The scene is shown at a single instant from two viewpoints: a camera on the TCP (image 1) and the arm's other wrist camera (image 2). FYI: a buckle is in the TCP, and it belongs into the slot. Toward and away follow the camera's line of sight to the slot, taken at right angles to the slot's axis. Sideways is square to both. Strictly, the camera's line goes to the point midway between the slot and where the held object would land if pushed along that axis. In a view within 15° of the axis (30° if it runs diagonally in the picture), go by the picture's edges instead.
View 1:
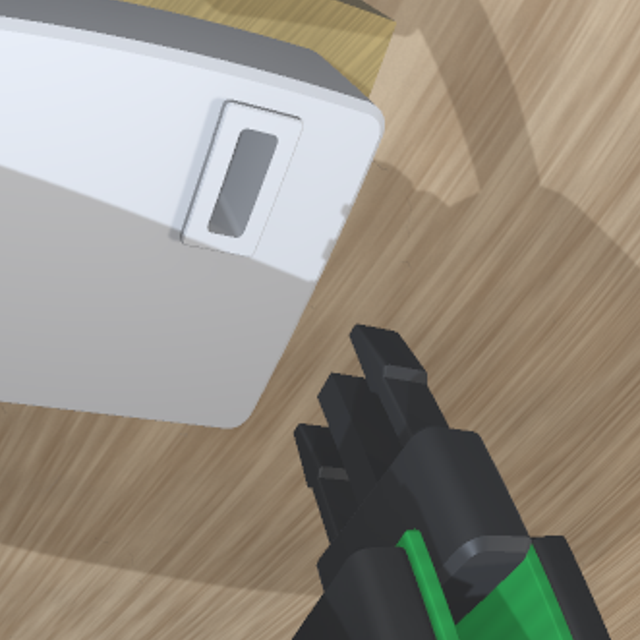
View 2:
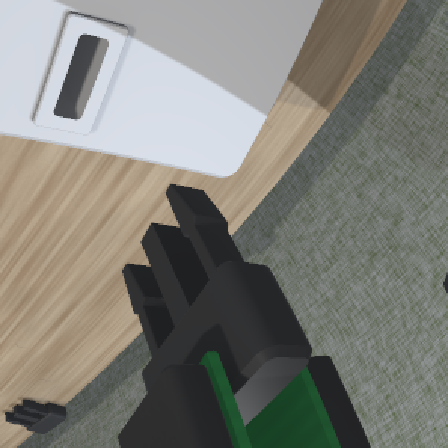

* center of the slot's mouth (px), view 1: (242,185)
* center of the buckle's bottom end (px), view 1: (344,385)
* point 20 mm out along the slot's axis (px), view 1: (273,243)
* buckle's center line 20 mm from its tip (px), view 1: (396,510)
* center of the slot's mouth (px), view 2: (80,78)
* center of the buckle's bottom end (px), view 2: (162,232)
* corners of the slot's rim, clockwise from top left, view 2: (80,32), (110,40), (80,120), (52,115)
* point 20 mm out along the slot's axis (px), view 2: (106,122)
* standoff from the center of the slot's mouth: 53.5 mm
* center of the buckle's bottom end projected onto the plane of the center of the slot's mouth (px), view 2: (80,78)
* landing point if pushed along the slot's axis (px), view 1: (242,184)

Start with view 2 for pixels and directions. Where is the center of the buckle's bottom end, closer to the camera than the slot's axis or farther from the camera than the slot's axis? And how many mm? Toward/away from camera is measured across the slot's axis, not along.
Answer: 0.0 mm

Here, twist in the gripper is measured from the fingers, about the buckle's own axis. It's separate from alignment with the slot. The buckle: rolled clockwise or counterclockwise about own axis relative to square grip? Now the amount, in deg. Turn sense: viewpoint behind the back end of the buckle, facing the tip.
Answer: clockwise, 7 degrees

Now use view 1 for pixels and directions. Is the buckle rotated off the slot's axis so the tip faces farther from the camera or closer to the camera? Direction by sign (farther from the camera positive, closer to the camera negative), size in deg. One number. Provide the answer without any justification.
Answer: 0
